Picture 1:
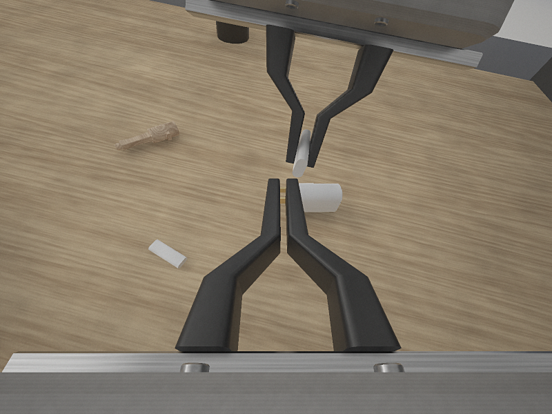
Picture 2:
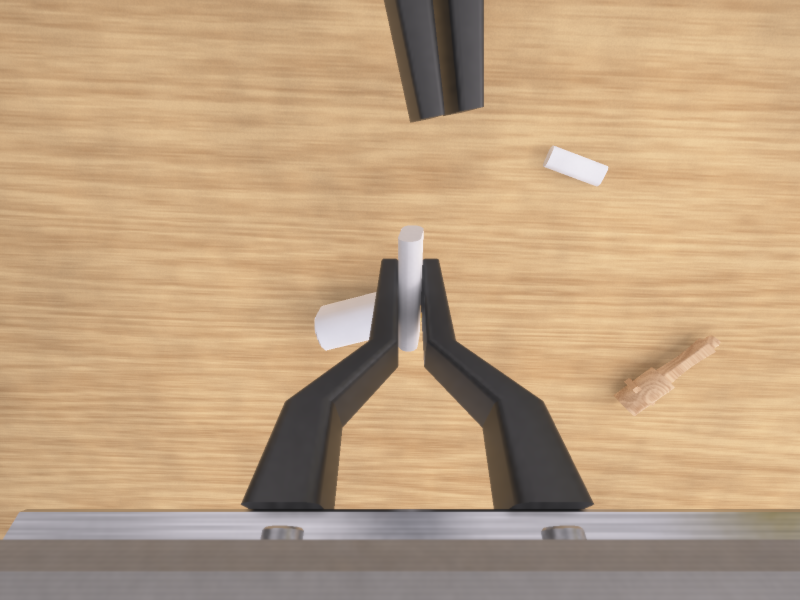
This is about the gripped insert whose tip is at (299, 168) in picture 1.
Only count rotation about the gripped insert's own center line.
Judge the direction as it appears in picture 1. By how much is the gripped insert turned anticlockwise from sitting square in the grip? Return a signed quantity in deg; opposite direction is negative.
-8.8
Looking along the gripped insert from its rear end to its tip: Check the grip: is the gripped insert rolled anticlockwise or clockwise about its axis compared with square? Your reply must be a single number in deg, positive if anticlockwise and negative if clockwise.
8.8
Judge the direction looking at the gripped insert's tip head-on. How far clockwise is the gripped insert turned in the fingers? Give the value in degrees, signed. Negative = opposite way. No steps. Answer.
8.8
